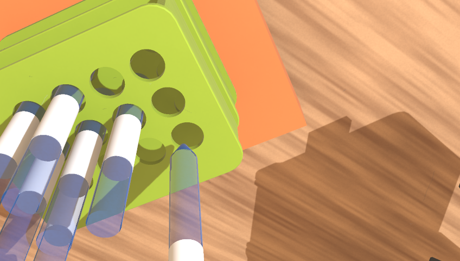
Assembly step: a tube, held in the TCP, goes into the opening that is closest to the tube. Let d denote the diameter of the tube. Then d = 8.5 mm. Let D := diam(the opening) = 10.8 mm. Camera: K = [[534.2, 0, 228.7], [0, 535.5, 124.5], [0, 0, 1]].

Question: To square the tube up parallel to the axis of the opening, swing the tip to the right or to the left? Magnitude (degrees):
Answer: 3° right

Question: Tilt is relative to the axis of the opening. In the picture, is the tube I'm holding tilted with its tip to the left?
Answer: Yes

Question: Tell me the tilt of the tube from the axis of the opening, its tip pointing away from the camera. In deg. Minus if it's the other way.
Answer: -1
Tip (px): (183, 146)
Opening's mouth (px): (187, 136)
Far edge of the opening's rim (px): (186, 150)
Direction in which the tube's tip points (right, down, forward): [-0.09, -0.53, 0.84]
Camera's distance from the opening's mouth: 17.6 cm

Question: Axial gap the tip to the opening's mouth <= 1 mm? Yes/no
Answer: No
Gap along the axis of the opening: 6.2 mm
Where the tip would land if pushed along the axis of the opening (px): (184, 136)
